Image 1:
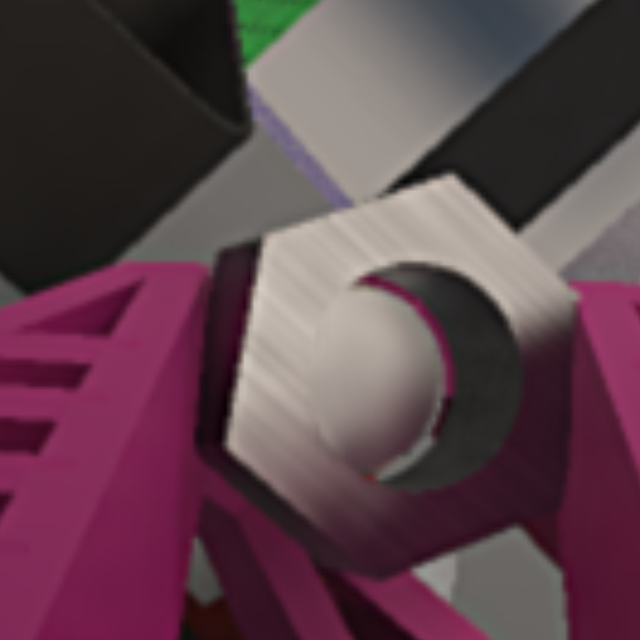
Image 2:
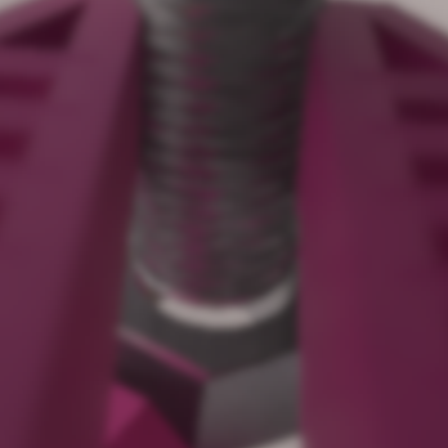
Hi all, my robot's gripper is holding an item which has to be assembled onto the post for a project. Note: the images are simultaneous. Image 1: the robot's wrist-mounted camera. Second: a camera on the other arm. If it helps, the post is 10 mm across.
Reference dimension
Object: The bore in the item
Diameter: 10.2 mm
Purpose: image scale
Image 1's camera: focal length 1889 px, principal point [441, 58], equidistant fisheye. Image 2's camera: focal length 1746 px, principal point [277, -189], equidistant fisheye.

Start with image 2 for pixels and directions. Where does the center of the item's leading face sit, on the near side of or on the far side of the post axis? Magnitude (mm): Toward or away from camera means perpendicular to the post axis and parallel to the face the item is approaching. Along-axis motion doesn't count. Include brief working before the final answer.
Leading end at [213, 261], post at [214, 248]
Gap along the axis ≈ 1.2 mm
Pushed straight on, it lands at [214, 248]
Its miss has a component of 0.1 px to the near side
Scale that way ≈ 13.19 px/mm
Offset = 0.1 / 13.19 = 0.0 mm
So: 0.0 mm

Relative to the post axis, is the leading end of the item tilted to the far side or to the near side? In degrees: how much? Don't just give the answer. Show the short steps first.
Leading end at [213, 261]
10 mm back along its center line: [195, 373]
If it were straight, that would be at [207, 361]
The difference has a component of 14.0 px to the near side
At about 12.84 px/mm, that's 14.0 / 12.84 = 1.1 mm
Its rear end leans asin(1.1 / 10) = 6° that way, so its leading end points to the far side
So: Far side, 6 degrees

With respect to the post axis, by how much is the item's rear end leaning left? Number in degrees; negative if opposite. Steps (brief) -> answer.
Leading end at [213, 261]
10 mm back along its center line: [195, 373]
If it were straight, that would be at [207, 361]
The difference has a component of 11.7 px left
At about 16.11 px/mm, that's 11.7 / 16.11 = 0.7 mm
Its rear end leans asin(0.7 / 10) = 4° that way, so its leading end points right
So: 4

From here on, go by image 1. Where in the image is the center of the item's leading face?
[355, 378]

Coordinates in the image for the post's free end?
[350, 379]

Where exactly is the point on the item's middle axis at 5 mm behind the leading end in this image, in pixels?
[390, 377]

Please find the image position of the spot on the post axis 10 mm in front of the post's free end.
[394, 372]

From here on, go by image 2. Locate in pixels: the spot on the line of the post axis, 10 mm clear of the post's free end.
[208, 350]

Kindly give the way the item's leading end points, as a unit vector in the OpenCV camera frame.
[0.14, -0.86, -0.49]

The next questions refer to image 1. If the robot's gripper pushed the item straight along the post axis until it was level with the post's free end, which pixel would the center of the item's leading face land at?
[350, 379]
